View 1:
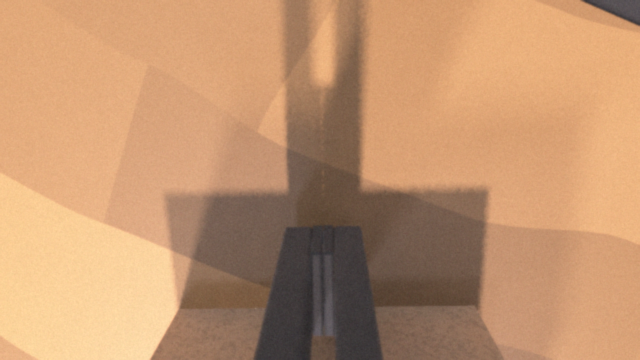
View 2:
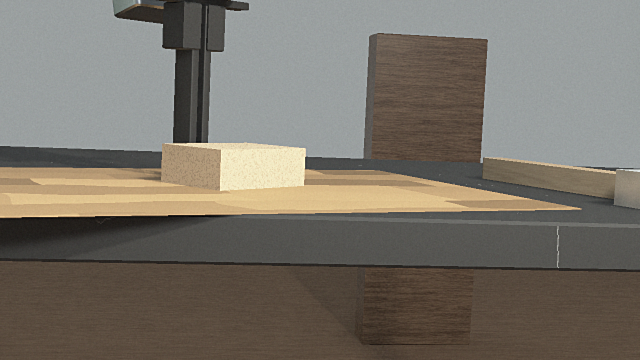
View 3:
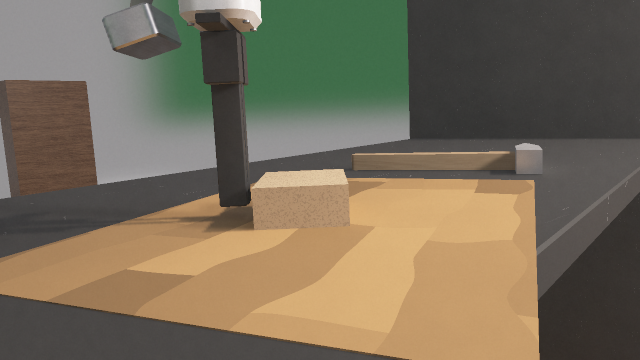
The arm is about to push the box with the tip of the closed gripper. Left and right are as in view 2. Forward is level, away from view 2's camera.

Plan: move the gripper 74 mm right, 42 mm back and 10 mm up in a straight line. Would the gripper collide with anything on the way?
Yes
